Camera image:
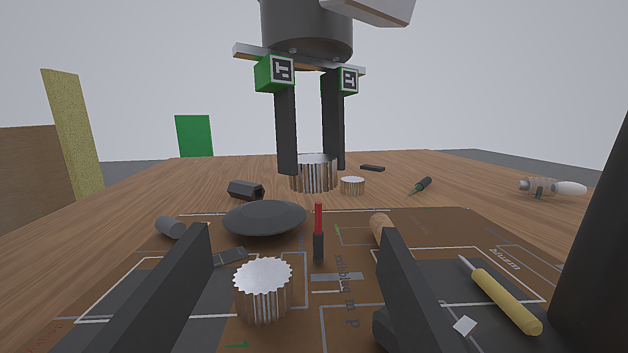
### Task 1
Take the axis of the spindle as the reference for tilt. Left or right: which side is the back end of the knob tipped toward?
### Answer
Left

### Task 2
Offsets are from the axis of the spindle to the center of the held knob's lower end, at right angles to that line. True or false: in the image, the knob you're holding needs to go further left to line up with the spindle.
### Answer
False

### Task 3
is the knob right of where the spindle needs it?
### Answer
no

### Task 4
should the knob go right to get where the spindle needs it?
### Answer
yes
